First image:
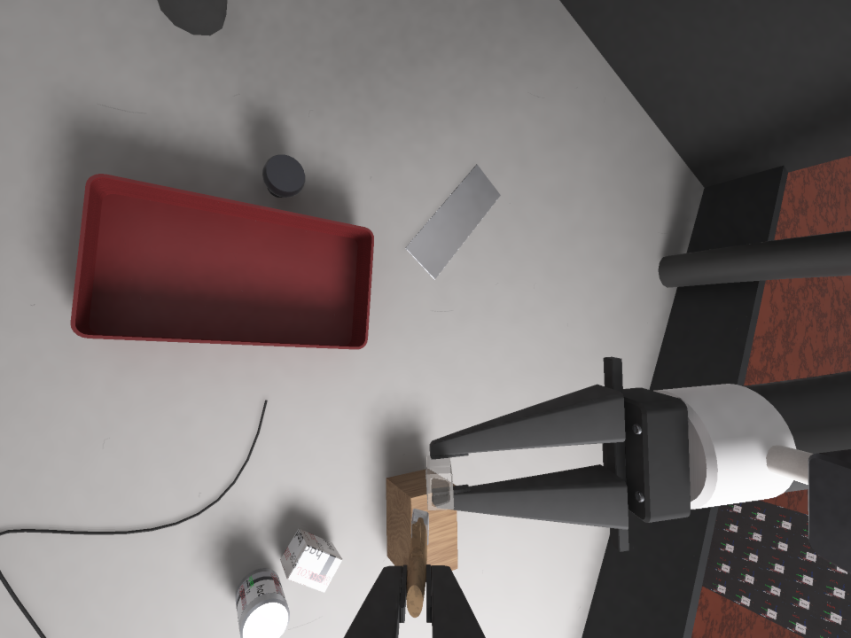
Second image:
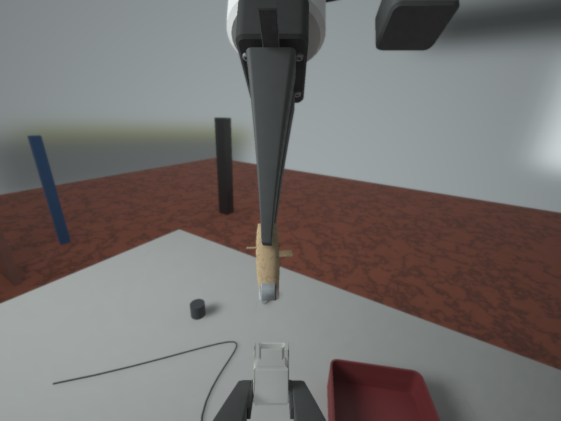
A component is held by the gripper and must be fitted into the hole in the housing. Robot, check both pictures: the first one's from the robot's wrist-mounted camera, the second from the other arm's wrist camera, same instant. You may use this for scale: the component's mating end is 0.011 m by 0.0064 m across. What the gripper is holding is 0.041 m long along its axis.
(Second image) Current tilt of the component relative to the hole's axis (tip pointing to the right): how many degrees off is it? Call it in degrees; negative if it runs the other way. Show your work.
Tip at x=268, y=299
20 mm back along its center line: x=268, y=261
If it were straight, that would be at x=269, y=261
The difference has a component of 1.3 px to the left
At about 1.84 px/mm, that's 1.3 / 1.84 = 0.7 mm
Its tail end leans asin(0.7 / 20) = 2° that way, so its tip points to the right
Final answer: 2
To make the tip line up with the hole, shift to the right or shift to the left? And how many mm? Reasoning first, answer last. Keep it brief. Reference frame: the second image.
Tip at x=268, y=299, hole at x=271, y=345
Gap along the axis ≈ 19.9 mm
Pushed straight in, it lands at x=268, y=340
Its miss has a component of 3.4 px to the left
Scale that way ≈ 1.99 px/mm
Offset = 3.4 / 1.99 = 1.7 mm
Final answer: Right, 1.7 mm
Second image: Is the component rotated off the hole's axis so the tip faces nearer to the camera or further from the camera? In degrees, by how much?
Nearer, 1°
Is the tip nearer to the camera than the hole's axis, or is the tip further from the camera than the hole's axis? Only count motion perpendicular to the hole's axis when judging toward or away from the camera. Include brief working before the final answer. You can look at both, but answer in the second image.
The second image: tip at x=268, y=299, hole at x=271, y=345
The first image: tip at x=420, y=521, hole at x=440, y=491
Let g be the gap along the axis, d the offset away from the second image's camera, and s the offset to the right in the second image
s ≈ -1.7 mm
In the second image it looks 21.5 mm out along the axis: 0.95 g + 0.3 d = 21.5
In the first image it looks -8.2 mm across the axis (right is positive): -1.0 d - 0.03 s = -8.2
Solving: g = 20.0 mm, d = 8.3 mm
Final answer: Further
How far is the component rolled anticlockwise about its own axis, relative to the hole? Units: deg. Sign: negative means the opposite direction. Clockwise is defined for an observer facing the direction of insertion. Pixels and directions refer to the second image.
-3
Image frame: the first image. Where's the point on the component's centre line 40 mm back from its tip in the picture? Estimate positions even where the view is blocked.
x=414, y=599
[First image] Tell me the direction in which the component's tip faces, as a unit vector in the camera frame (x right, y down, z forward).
[0.03, -0.07, 1.00]
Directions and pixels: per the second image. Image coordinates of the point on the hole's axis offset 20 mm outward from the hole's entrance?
x=272, y=302
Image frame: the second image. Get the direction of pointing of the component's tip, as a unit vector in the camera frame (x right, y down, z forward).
[0.03, 0.98, -0.19]
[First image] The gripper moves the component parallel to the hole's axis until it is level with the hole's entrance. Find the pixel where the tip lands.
x=422, y=497
